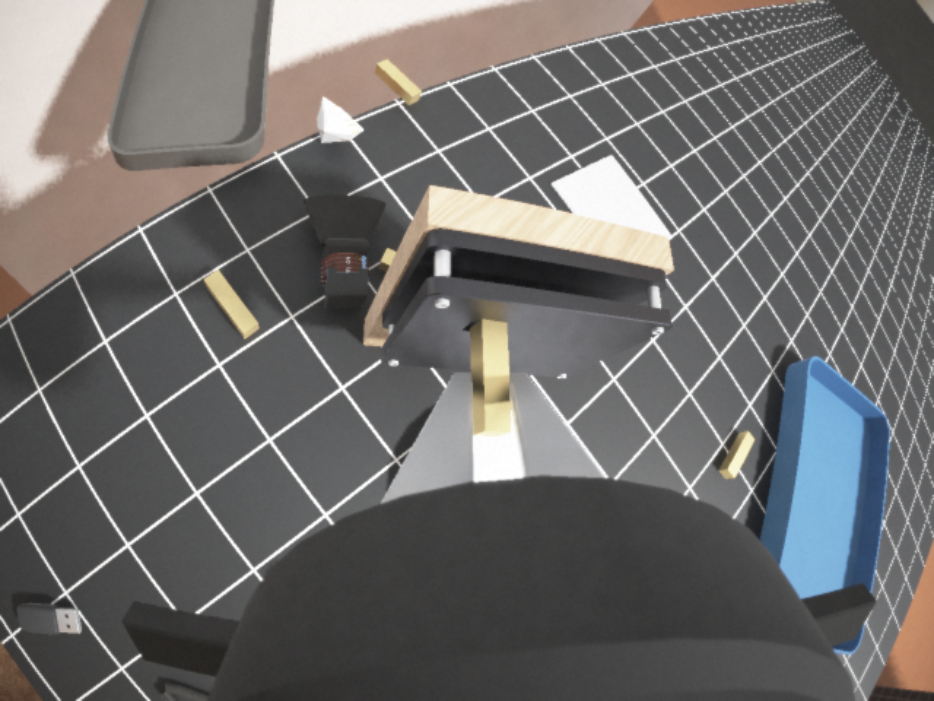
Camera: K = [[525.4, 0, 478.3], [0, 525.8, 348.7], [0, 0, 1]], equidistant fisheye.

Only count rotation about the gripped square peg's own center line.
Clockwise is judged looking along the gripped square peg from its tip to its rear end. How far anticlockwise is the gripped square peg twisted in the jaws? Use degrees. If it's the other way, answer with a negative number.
25
